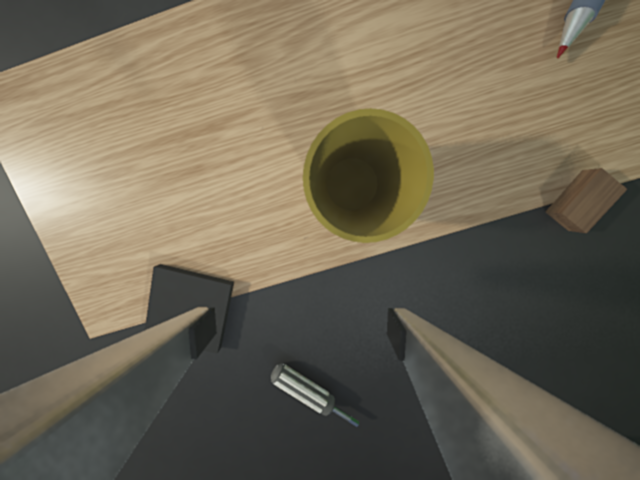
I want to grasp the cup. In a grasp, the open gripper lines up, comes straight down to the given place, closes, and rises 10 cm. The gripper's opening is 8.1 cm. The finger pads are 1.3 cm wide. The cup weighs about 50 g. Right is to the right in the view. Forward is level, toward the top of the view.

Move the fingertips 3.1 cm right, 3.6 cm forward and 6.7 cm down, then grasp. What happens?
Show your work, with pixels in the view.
Open fingertips: (294, 227) and (409, 227)
Their height above the table: 3.8 cm
Way in: clear.
The fingers overlap it by 4.0 cm from their tips.
They meet a corner or a slope.
That's too steep for friction to hold.
Answer: It slips out as the fingers close.

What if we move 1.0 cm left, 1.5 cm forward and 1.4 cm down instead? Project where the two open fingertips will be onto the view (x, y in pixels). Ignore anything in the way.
(205, 280) and (361, 280)

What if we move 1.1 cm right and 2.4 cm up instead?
(217, 351) and (431, 352)

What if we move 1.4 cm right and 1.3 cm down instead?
(252, 308) and (408, 309)

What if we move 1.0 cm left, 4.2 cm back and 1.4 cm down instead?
(214, 377) and (359, 378)

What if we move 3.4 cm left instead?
(146, 319) and (316, 320)

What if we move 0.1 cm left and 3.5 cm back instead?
(218, 384) and (380, 385)

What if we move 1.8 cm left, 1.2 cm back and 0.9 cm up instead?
(169, 355) and (350, 356)

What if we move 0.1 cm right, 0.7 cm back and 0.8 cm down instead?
(226, 323) and (385, 324)
